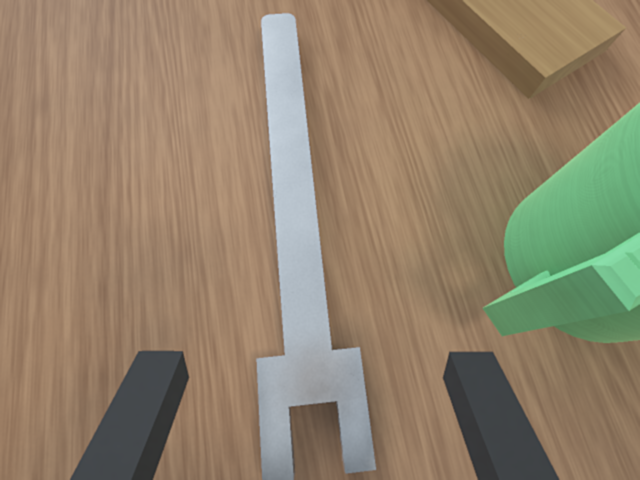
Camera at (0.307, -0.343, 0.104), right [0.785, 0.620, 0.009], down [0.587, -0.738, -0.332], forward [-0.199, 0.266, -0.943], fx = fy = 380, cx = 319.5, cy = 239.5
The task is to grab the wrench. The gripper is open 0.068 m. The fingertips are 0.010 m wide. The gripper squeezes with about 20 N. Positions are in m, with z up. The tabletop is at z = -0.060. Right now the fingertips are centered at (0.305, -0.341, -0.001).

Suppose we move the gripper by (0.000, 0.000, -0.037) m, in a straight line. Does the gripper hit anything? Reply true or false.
false

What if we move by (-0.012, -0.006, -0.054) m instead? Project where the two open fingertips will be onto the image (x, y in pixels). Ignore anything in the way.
(198, 358) and (368, 358)
